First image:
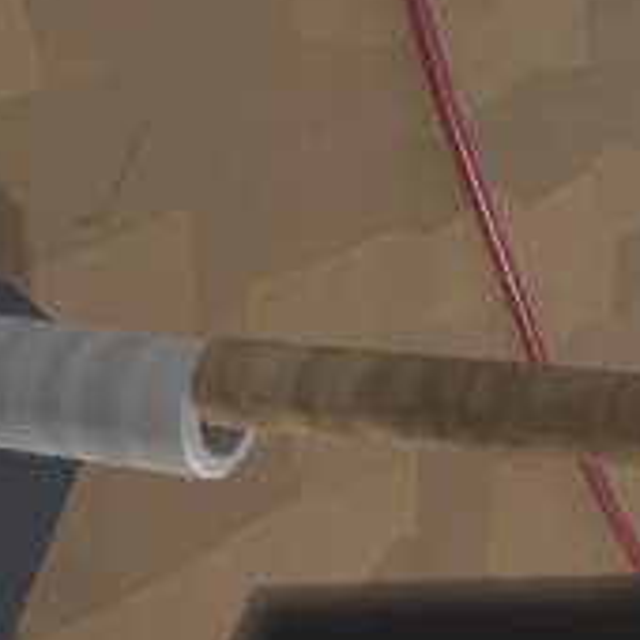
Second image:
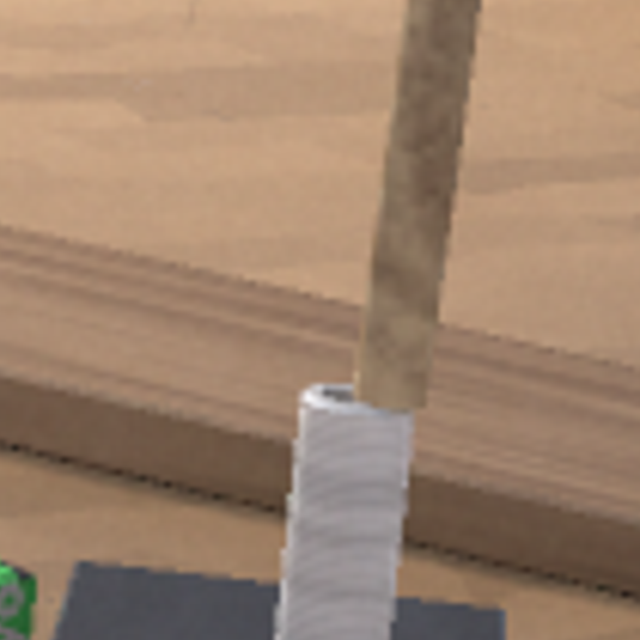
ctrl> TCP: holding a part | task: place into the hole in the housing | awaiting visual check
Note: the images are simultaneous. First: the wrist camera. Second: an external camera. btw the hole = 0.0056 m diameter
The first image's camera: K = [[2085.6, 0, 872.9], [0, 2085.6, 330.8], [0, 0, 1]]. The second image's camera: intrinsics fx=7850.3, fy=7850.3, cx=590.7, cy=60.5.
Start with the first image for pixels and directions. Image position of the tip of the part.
(219, 380)

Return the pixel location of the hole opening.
(226, 412)

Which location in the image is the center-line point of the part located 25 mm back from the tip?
(599, 416)

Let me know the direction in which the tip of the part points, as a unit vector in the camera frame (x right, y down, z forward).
[-0.96, -0.08, 0.28]

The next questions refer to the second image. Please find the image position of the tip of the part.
(389, 399)

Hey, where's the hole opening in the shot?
(359, 396)

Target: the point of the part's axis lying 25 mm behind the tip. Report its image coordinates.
(434, 64)

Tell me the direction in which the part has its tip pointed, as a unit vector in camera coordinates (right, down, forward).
[-0.14, 0.97, 0.22]

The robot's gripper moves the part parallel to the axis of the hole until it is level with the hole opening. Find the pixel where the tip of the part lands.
(388, 403)

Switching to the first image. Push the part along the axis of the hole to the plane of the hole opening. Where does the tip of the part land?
(215, 380)

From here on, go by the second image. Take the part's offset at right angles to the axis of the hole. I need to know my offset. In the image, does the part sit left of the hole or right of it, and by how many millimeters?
Right of it, 2.2 mm

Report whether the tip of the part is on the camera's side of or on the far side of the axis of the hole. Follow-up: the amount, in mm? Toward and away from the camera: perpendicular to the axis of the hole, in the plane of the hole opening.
camera's side, 1.2 mm

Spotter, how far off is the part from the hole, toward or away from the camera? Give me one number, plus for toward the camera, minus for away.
+1.2 mm

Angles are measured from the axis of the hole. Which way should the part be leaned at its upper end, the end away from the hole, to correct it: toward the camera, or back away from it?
Back away from it

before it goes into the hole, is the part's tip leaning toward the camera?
no

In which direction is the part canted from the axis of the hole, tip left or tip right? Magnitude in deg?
left, 1°

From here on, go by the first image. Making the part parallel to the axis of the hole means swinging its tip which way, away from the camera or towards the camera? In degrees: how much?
towards, 1°
